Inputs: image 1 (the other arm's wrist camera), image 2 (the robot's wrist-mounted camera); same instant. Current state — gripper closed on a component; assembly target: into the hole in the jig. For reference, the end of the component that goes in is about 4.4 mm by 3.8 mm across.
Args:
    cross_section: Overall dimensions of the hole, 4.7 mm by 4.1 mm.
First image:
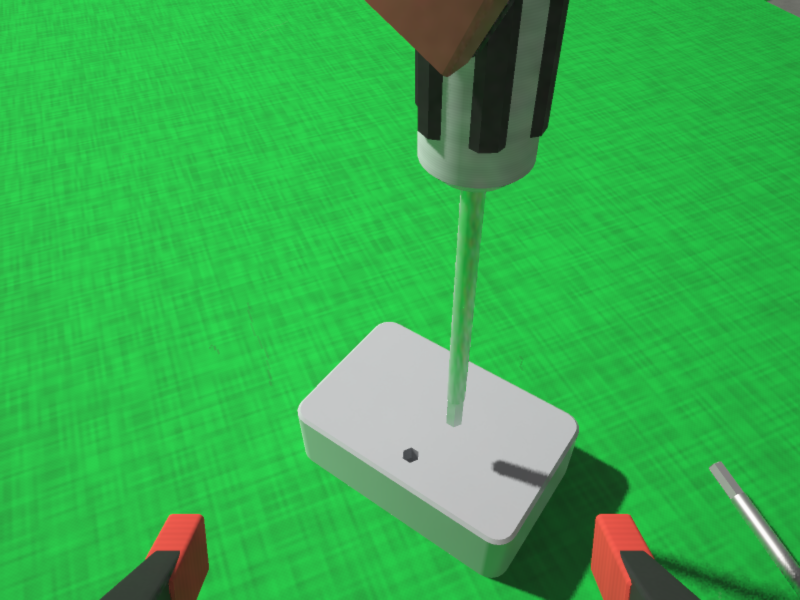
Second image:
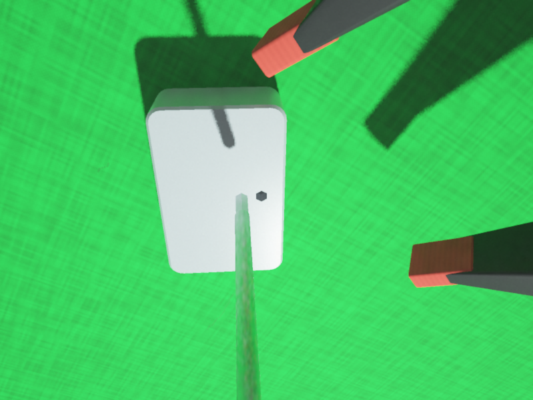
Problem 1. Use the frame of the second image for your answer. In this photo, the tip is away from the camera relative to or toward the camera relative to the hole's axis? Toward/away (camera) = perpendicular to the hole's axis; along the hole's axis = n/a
toward
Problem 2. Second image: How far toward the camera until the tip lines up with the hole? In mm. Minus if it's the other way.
-8.5
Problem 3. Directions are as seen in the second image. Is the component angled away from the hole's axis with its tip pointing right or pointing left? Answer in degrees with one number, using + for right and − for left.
0
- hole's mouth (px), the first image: [410, 455]
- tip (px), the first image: [453, 420]
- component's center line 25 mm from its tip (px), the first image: [459, 357]
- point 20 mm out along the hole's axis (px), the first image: [410, 411]
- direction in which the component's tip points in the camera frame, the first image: [0.01, 0.70, 0.72]
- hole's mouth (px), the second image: [261, 196]
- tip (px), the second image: [241, 198]
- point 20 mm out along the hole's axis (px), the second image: [265, 228]
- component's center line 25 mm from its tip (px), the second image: [243, 247]
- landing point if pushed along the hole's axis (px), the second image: [240, 176]
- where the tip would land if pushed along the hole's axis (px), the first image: [451, 451]
